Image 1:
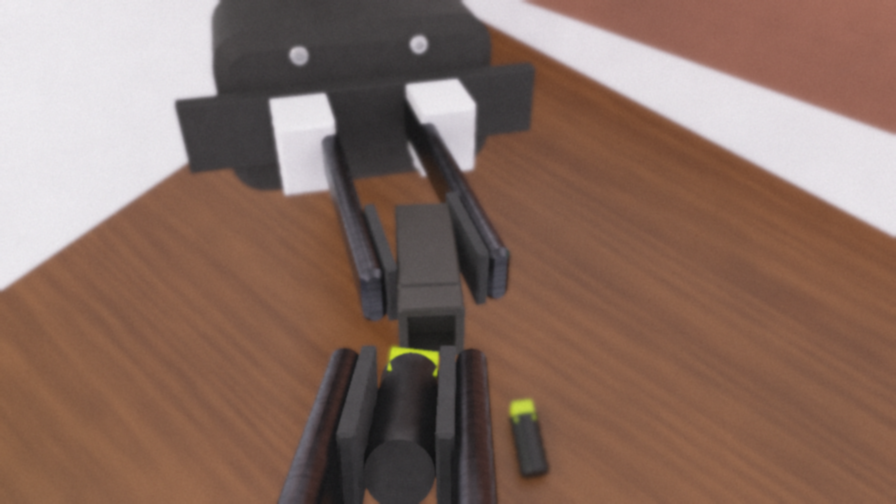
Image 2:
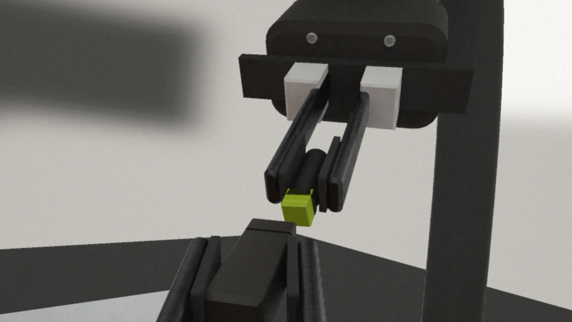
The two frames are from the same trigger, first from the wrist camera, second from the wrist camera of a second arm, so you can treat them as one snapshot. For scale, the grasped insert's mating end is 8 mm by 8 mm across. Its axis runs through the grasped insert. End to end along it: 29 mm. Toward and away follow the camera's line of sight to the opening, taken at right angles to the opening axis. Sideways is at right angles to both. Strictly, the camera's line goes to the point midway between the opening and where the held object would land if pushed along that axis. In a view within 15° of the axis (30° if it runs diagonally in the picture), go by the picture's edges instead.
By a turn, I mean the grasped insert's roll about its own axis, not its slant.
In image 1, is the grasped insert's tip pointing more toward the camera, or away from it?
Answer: away

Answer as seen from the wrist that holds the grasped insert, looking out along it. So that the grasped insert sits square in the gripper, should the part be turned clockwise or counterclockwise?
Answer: counterclockwise

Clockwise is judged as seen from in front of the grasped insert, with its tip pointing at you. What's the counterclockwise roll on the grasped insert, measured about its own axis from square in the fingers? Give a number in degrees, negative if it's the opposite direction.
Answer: 7

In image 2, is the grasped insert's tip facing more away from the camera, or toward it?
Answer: toward
